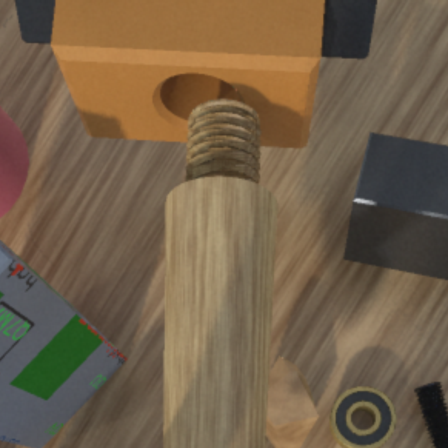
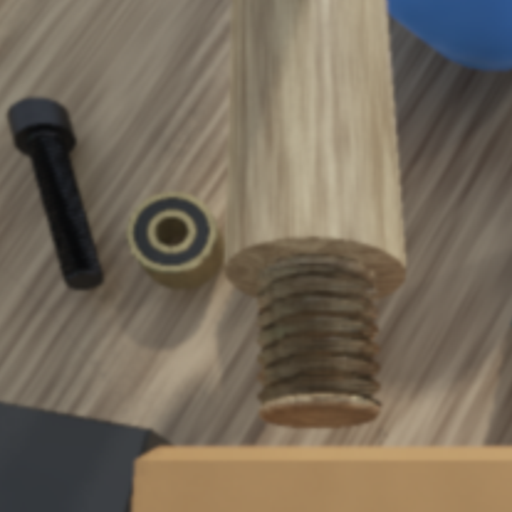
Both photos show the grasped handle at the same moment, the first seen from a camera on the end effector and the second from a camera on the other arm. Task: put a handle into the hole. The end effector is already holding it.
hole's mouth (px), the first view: [199, 105]
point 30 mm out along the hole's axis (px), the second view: [374, 248]
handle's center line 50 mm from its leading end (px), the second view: [312, 66]
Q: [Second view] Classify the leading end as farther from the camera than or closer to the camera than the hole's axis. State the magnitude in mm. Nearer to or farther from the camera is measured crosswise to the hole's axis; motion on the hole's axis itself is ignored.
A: closer, 2.4 mm
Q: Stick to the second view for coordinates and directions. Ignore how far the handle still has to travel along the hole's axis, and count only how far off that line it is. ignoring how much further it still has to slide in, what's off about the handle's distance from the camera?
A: it's too close
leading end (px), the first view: [224, 120]
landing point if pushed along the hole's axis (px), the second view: [319, 459]
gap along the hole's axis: 5.4 mm
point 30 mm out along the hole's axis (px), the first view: [187, 235]
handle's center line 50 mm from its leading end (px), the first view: [217, 349]
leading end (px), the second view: [320, 417]
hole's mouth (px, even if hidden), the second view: [370, 462]
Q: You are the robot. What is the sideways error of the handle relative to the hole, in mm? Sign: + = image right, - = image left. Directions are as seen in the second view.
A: -6.5 mm
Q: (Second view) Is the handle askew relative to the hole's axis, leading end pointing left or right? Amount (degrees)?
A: right, 3 degrees
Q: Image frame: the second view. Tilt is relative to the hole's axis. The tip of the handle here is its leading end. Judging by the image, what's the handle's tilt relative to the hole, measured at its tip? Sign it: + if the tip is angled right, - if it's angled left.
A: 3°
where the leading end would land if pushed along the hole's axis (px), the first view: [226, 97]
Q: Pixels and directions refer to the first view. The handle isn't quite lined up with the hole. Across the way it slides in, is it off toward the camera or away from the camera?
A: toward
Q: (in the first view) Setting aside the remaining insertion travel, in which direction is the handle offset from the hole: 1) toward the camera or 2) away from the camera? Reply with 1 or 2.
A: 1
